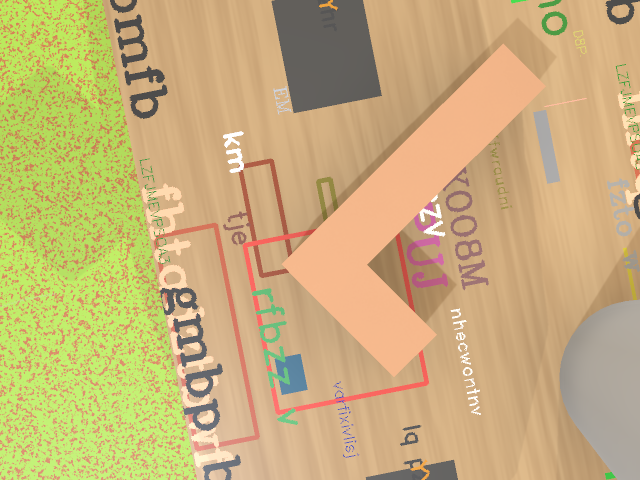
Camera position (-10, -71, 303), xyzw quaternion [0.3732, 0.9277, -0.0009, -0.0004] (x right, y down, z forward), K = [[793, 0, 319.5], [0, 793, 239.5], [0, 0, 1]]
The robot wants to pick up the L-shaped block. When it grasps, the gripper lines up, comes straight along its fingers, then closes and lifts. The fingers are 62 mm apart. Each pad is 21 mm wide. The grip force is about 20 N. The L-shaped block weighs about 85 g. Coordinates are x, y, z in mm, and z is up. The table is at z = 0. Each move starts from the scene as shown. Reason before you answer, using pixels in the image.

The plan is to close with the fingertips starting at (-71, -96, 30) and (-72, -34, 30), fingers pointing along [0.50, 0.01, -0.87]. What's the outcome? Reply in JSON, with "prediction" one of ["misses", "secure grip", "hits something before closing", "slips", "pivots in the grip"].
Open fingertips: (397, 65) and (525, 192)
Their height above the table: 30 mm
Way in: clear.
The fingers overlap it by 8 mm from their tips.
Width at the pads: 20 mm
Once gripped, the pads press on it head-on.
Weight: about 85 g
Center of mass: (400, 212)
The pads can hold that.
Answer: {"prediction": "secure grip"}

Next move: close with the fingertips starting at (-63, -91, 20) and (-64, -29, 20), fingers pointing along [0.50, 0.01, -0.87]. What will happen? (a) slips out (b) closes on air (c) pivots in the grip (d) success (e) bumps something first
Open fingertips: (388, 97) and (511, 219)
Their height above the table: 20 mm
Way in: clear.
The fingers overlap it by 20 mm from their tips.
Width at the pads: 21 mm
Once gripped, the pads press on it head-on.
Weight: about 85 g
Center of mass: (400, 212)
The pads can hold that.
Answer: d

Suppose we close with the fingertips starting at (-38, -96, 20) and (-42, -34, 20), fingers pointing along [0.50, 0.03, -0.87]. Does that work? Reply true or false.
Open fingertips: (329, 135) and (457, 253)
Their height above the table: 20 mm
Way in: clear.
The fingers overlap it by 20 mm from their tips.
Width at the pads: 20 mm
Once gripped, the pads press on it head-on.
Weight: about 85 g
Center of mass: (400, 212)
The pads can hold that.
Answer: true

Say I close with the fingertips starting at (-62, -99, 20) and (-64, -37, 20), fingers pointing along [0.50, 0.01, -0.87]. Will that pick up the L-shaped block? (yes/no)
Open fingertips: (372, 82) and (496, 205)
Their height above the table: 20 mm
Way in: clear.
The fingers overlap it by 20 mm from their tips.
Width at the pads: 20 mm
Once gripped, the pads press on it head-on.
Weight: about 85 g
Center of mass: (400, 212)
The pads can hold that.
Answer: yes

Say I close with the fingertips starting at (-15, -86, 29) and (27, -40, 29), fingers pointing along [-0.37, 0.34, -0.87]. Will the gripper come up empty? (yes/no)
Open fingertips: (299, 199) and (303, 379)
Their height above the table: 29 mm
Way in: clear.
The fingers overlap it by 6 mm from their tips.
They meet a corner or a slope.
That's too steep for friction to hold.
Answer: yes

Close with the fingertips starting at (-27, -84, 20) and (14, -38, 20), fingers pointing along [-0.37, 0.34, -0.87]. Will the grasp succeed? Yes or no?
Open fingertips: (331, 181) and (335, 355)
Their height above the table: 20 mm
Way in: clear.
The fingers overlap it by 19 mm from their tips.
They meet a corner or a slope.
That's too steep for friction to hold.
Answer: No

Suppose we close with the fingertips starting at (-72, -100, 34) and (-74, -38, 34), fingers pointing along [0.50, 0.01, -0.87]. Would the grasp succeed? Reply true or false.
Open fingertips: (393, 52) and (523, 180)
Their height above the table: 34 mm
Way in: clear.
The fingers overlap it by 4 mm from their tips.
Width at the pads: 20 mm
Once gripped, the pads press on it head-on.
Weight: about 85 g
Center of mass: (400, 212)
The pads can hold that.
Answer: true

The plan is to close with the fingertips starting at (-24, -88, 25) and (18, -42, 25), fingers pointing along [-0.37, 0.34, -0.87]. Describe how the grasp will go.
Open fingertips: (315, 179) and (319, 356)
Their height above the table: 25 mm
Way in: clear.
The fingers overlap it by 12 mm from their tips.
They meet a corner or a slope.
That's too steep for friction to hold.
Answer: It slips out as the fingers close.
